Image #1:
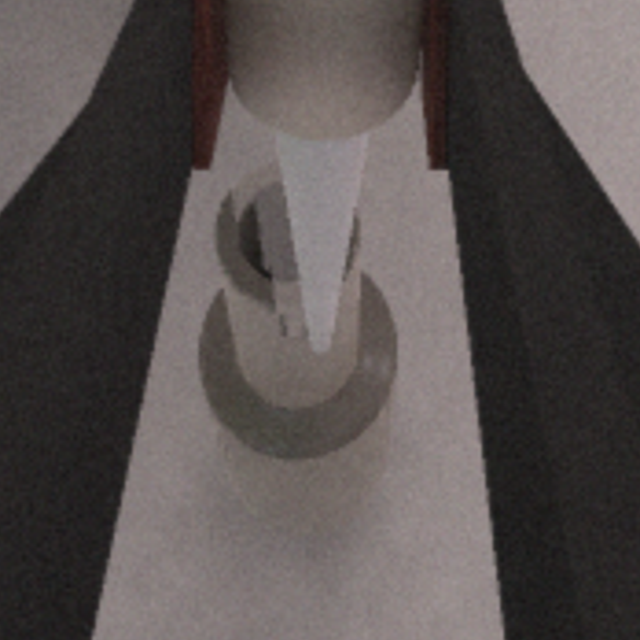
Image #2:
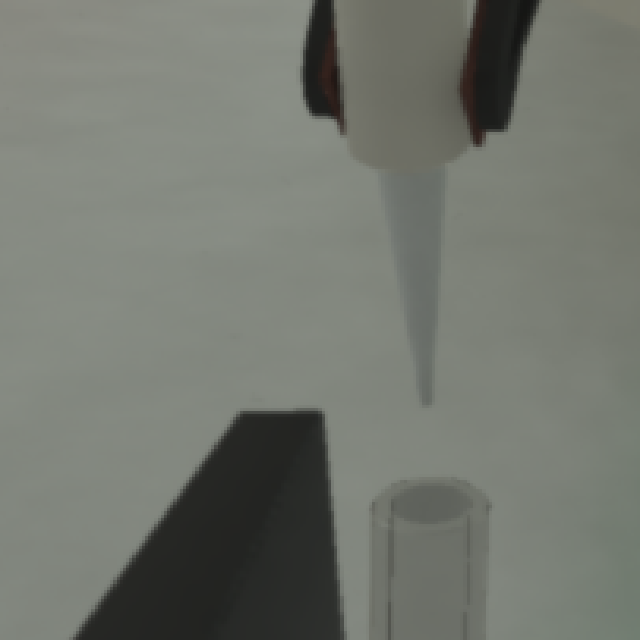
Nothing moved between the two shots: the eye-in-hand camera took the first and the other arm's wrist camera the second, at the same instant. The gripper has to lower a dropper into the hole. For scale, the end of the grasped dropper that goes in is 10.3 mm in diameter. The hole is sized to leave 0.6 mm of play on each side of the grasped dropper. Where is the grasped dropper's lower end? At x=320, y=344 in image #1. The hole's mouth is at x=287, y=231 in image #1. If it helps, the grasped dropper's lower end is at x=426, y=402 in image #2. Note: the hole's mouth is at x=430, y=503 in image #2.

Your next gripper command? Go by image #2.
Tilt the dropper's upper end 4° right and 14° farther from the camera, pivoting on its tip. Move the dropper 1 mm right and 15 mm closer to the camera. Then slide it straight in.

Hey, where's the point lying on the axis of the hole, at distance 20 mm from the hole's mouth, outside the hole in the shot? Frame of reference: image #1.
x=282, y=168

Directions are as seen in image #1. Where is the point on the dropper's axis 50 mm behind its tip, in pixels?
x=323, y=32

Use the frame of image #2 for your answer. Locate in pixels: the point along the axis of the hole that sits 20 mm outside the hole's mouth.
x=434, y=376

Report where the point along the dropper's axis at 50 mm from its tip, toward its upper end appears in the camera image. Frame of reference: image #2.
x=408, y=118

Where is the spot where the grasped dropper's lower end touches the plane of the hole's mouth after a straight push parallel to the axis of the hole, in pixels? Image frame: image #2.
x=425, y=455

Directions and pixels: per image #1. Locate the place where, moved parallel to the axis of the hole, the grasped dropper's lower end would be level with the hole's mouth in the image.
x=321, y=366

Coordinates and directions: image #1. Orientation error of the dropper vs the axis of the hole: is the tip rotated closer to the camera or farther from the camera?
closer

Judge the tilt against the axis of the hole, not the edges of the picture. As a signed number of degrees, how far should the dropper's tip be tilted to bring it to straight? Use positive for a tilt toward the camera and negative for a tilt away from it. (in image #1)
-15°
